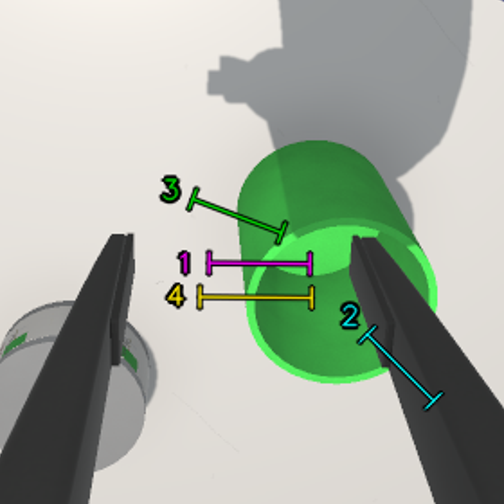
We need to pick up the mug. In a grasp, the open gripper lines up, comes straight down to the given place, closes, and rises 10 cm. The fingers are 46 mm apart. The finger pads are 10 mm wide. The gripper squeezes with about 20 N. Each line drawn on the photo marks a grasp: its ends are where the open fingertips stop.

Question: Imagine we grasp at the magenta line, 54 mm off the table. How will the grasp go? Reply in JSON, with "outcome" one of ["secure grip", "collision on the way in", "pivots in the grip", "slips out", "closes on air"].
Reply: {"outcome": "secure grip"}
